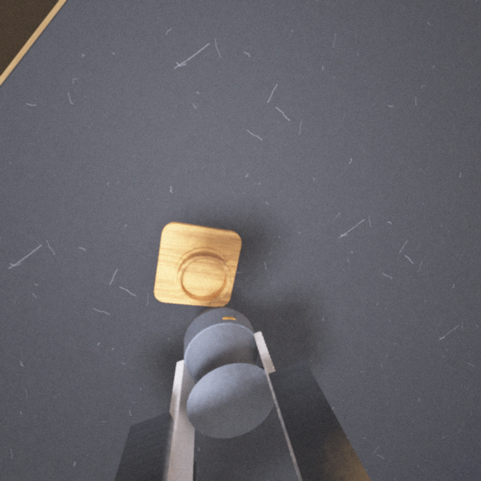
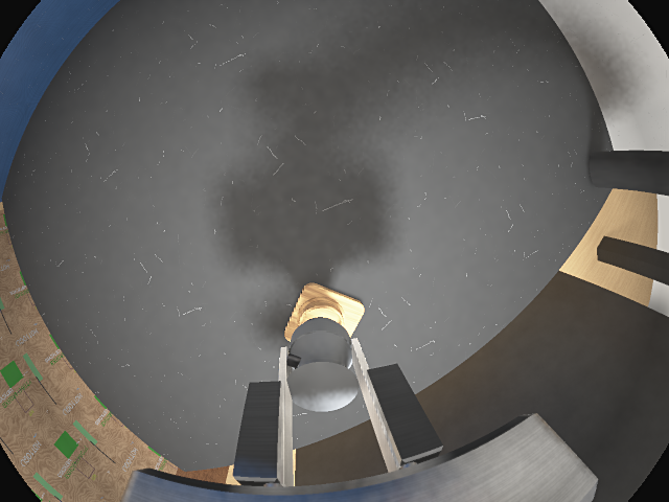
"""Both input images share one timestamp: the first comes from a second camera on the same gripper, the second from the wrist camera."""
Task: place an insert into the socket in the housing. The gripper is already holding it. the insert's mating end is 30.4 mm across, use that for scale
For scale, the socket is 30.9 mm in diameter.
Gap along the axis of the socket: 38.1 mm
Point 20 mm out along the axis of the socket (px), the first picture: (206, 294)
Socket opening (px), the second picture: (321, 325)
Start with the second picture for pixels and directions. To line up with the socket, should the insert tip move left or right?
Right
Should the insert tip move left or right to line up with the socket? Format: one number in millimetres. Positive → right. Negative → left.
+1.2
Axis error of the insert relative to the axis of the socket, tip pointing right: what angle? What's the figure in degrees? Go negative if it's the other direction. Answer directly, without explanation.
+1
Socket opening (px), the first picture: (204, 281)
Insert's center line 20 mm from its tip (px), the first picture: (222, 354)
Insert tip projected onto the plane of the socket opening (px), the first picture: (211, 297)
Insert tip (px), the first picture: (217, 330)
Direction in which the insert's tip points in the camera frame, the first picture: [-0.21, -0.25, 0.95]
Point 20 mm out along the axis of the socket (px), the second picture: (322, 339)
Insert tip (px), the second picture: (320, 336)
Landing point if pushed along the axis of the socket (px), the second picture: (319, 310)
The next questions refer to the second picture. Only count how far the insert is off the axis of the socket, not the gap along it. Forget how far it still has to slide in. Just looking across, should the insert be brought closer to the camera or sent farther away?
farther away
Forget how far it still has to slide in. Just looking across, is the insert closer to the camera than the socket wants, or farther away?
closer
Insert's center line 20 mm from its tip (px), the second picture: (321, 355)
